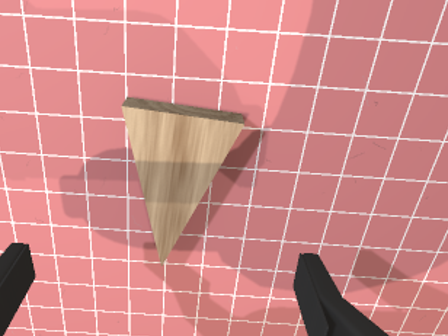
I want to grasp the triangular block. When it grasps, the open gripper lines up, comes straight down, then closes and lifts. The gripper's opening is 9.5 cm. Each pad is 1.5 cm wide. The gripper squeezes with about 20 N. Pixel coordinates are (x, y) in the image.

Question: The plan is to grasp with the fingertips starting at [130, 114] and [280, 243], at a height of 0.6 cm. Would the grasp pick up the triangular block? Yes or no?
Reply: No
